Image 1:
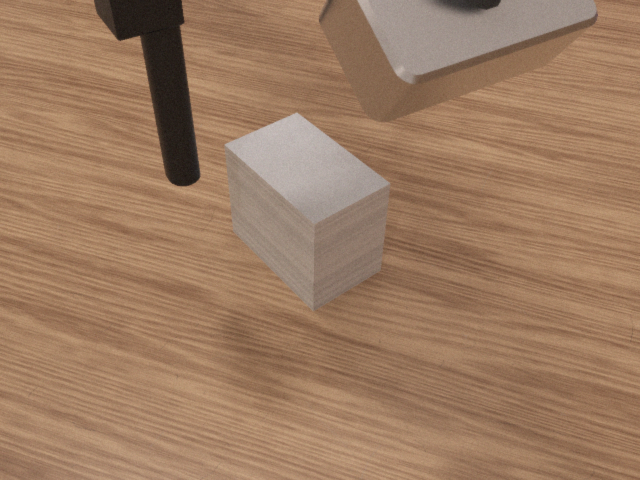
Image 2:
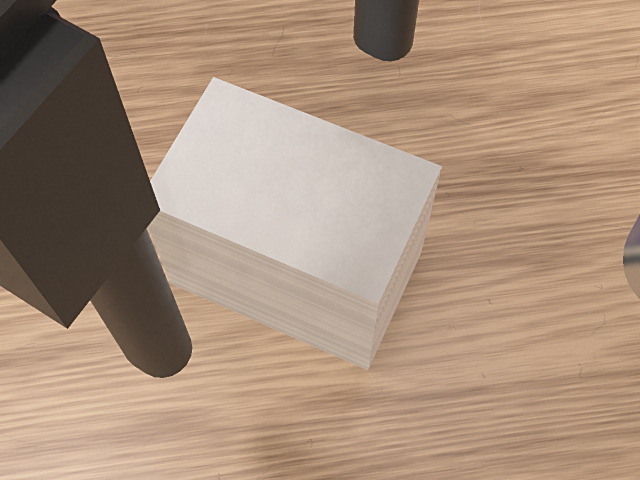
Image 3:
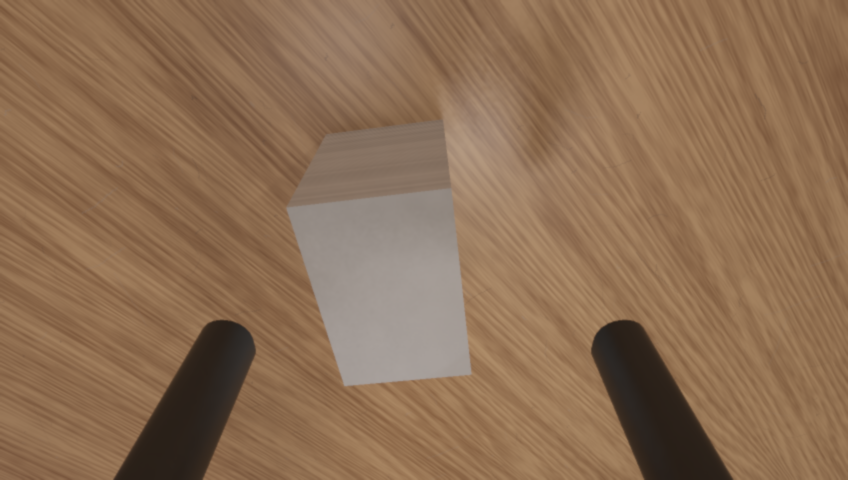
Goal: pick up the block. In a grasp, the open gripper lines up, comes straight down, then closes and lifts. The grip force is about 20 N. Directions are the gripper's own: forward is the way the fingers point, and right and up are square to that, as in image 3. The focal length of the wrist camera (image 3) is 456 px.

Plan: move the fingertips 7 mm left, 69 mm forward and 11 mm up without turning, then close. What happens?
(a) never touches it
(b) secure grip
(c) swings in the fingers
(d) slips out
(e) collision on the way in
b
